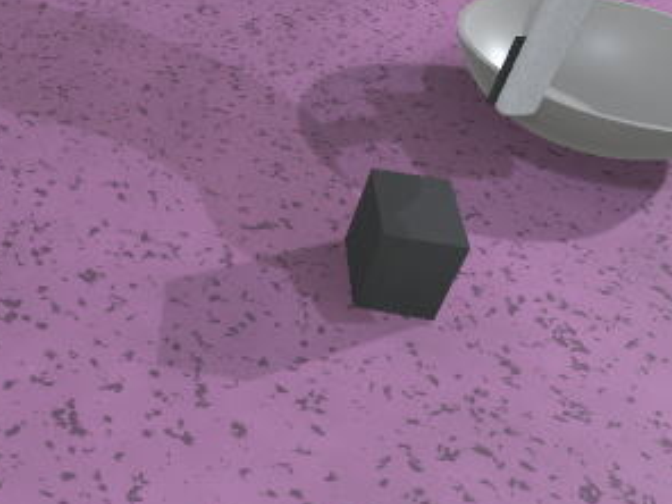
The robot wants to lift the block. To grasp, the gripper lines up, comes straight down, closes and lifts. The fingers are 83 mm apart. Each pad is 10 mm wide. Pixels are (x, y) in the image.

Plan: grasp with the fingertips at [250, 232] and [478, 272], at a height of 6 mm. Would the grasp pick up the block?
Yes
